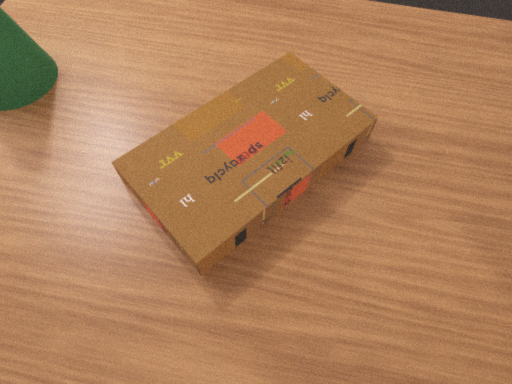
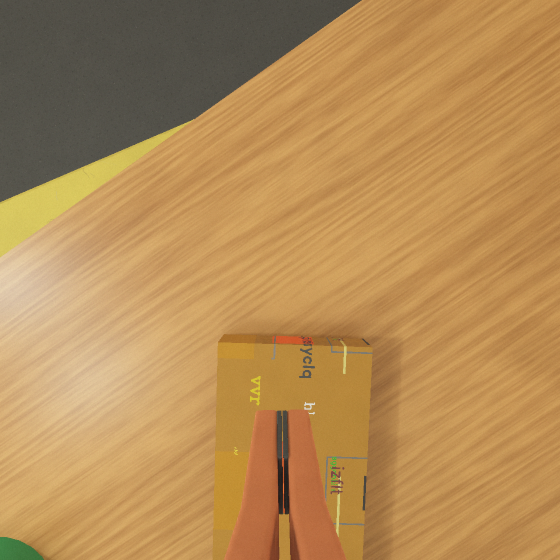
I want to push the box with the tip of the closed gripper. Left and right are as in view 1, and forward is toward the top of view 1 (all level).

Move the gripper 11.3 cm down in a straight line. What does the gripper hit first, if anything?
The box
